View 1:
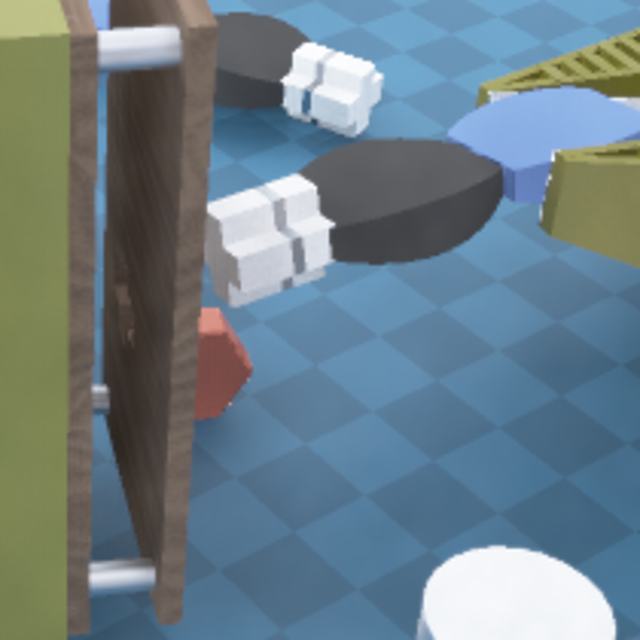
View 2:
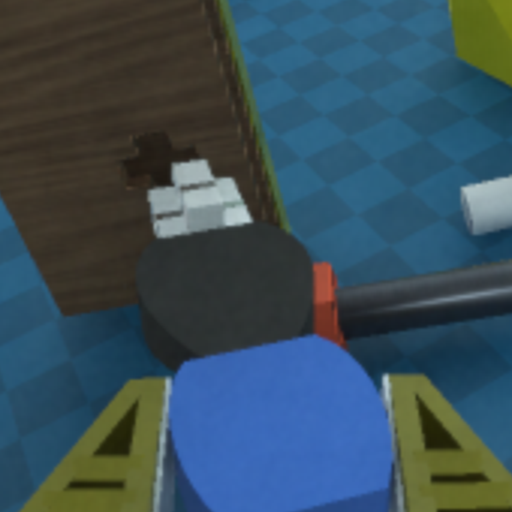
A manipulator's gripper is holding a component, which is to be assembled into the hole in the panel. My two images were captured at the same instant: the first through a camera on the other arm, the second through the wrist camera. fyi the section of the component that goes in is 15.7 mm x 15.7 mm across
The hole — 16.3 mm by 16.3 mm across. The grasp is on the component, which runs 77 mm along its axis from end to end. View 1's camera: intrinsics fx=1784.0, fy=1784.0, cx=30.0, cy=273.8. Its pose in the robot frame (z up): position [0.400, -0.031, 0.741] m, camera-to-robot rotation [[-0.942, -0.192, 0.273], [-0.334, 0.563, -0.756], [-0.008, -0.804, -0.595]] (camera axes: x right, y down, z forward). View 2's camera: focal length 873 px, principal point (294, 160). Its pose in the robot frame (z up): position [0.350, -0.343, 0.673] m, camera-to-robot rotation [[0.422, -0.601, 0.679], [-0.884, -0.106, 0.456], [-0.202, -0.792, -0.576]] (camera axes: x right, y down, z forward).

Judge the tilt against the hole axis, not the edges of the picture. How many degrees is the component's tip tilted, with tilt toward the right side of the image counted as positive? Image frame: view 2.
-13°
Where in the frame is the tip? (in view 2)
(191, 196)
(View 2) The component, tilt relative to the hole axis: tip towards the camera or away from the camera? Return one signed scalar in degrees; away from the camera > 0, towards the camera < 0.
10
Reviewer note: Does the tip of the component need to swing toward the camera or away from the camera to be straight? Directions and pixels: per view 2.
The tip needs to swing 10° toward the camera.
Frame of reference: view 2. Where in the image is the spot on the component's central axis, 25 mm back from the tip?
(218, 271)
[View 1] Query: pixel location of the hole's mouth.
(146, 297)
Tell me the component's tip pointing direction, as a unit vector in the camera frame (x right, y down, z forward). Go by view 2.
[-0.28, -0.45, 0.85]
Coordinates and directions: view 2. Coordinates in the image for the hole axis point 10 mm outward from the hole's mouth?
(155, 198)
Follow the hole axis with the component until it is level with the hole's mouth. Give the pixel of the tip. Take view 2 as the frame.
(195, 158)
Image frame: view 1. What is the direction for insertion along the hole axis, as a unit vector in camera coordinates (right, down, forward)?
[-0.99, 0.09, -0.10]
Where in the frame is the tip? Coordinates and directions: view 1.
(216, 257)
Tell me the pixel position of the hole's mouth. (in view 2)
(160, 168)
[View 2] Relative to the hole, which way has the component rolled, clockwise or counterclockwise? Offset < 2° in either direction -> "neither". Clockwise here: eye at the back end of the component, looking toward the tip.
clockwise
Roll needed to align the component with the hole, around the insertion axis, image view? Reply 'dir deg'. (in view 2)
ccw 11
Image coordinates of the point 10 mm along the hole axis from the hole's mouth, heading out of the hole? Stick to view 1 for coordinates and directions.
(210, 291)
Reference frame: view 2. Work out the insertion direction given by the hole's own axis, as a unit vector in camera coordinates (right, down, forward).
[-0.03, -0.58, 0.81]
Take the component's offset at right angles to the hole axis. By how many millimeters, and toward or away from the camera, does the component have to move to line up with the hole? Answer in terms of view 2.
3.6 mm away from the camera.
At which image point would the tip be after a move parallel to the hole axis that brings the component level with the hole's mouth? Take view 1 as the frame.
(137, 264)
